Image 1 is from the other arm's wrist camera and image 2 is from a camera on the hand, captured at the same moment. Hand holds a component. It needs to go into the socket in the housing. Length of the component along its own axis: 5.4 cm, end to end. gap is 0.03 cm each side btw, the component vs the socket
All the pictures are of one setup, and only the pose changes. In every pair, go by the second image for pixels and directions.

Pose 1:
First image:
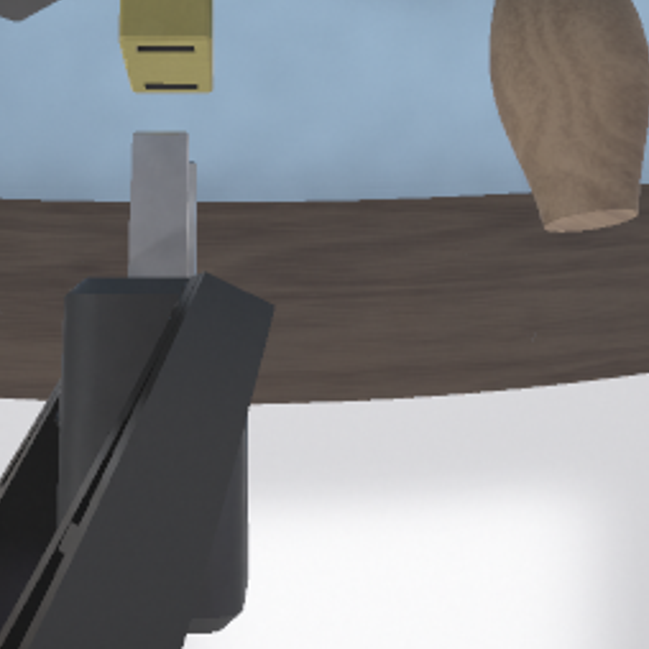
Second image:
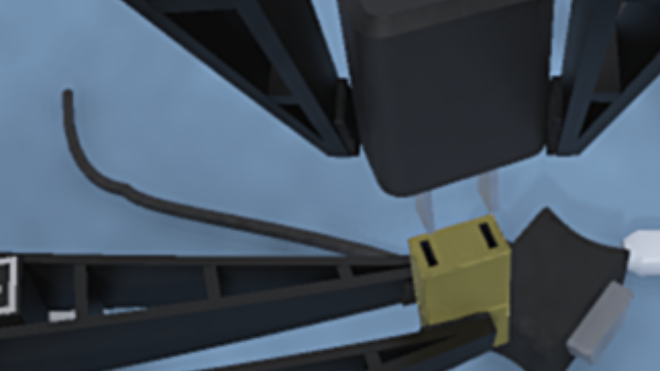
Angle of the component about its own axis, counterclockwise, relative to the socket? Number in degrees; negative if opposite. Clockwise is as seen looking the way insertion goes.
3
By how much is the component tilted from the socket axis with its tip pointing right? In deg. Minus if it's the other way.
0
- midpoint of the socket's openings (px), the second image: (458, 244)

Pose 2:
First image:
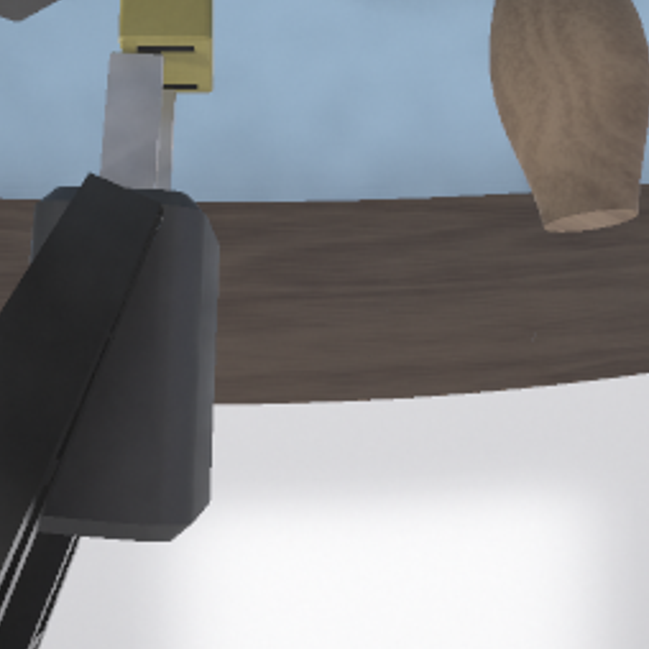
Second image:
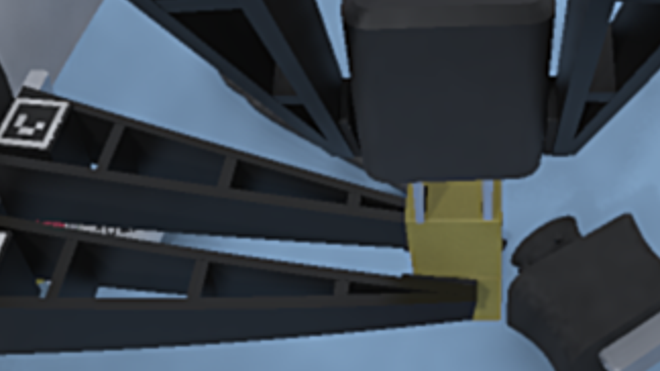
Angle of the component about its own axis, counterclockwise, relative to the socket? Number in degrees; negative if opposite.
4
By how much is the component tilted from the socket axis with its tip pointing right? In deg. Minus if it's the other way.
-1
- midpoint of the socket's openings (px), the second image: (454, 199)

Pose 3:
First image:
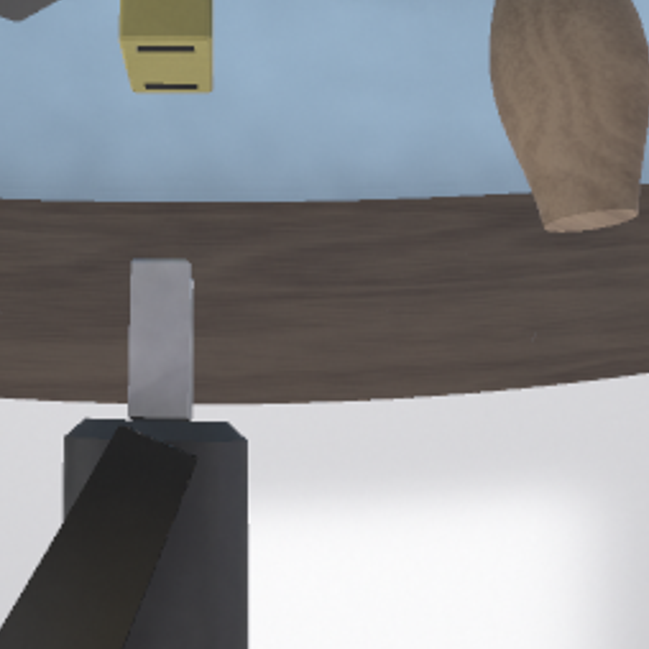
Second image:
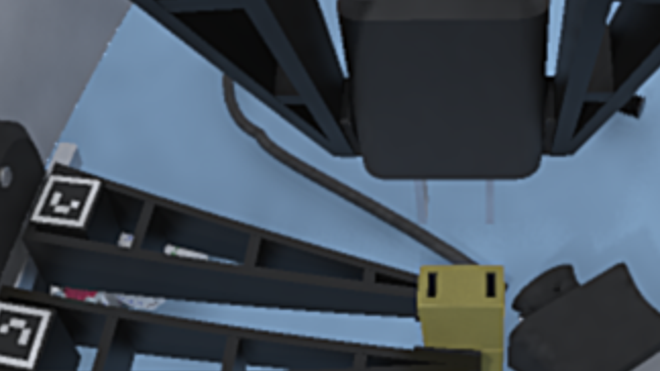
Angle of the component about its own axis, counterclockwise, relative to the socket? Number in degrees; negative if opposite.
0
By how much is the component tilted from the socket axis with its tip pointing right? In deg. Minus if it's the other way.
0
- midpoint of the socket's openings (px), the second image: (461, 284)

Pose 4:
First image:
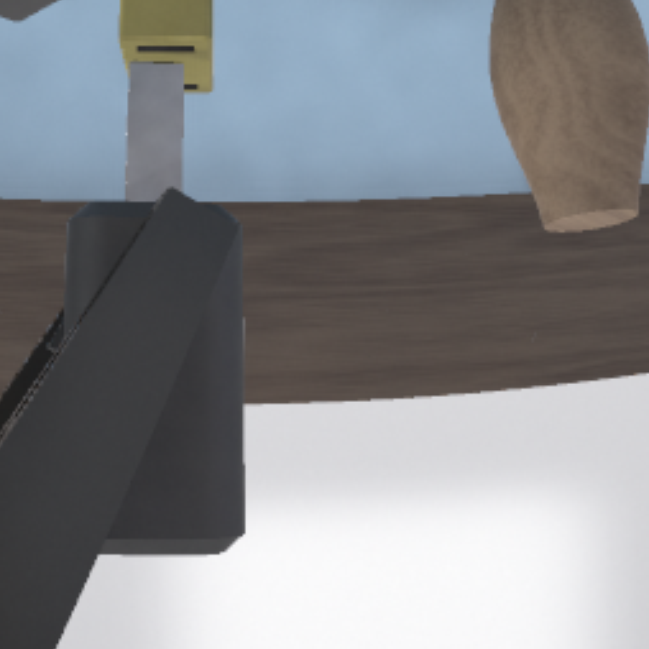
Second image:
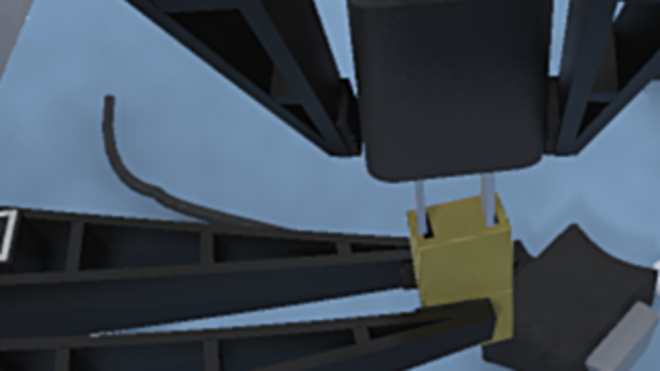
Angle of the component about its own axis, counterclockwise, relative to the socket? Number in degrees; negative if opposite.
-6
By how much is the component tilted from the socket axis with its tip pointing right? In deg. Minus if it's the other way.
-2
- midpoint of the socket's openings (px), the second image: (457, 218)

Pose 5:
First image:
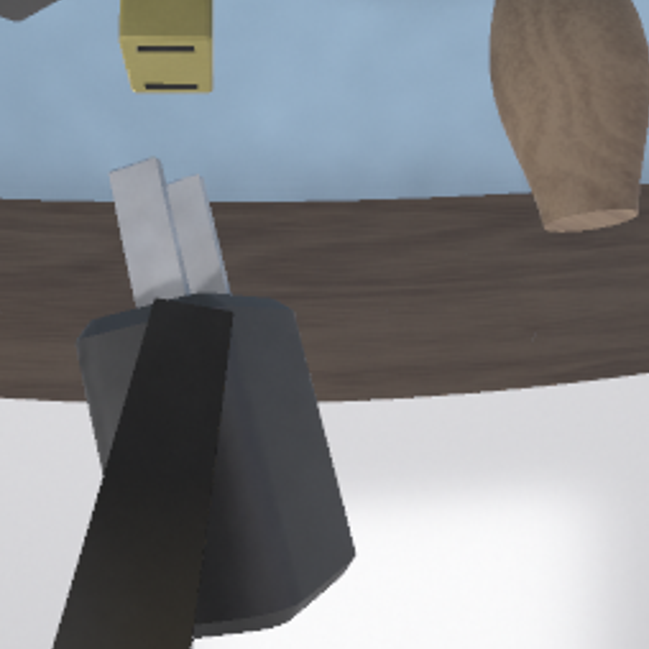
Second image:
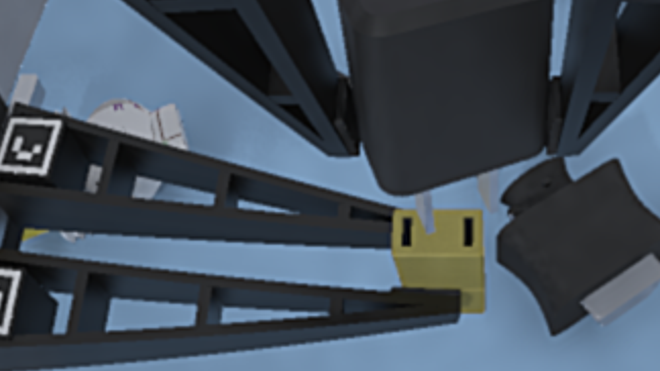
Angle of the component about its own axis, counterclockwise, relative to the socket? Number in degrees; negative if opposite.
22
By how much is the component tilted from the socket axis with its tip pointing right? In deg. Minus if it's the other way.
-2
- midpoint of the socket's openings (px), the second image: (437, 231)

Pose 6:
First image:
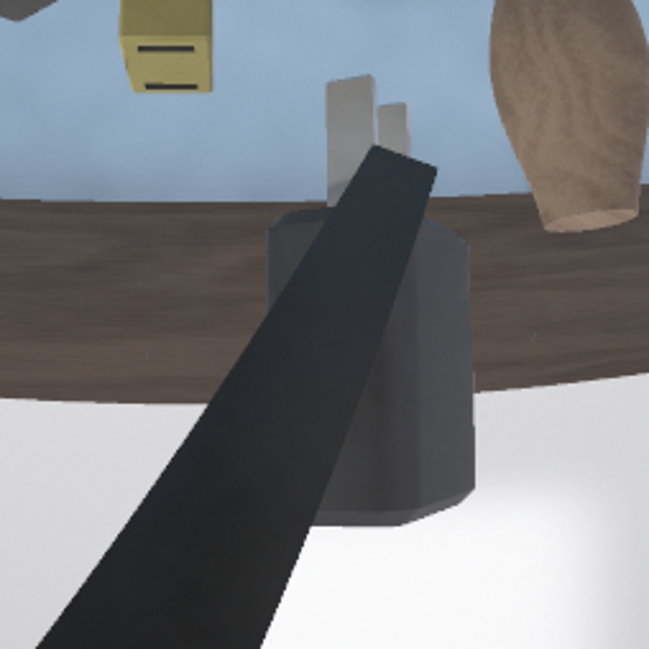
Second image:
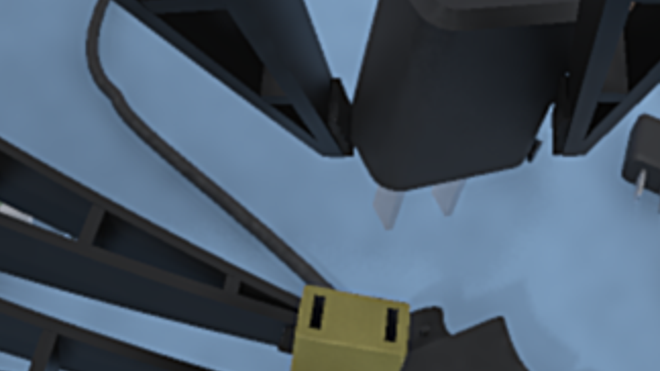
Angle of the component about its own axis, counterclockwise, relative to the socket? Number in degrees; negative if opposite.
29
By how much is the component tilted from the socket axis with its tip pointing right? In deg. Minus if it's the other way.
-1
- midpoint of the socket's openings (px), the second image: (354, 318)
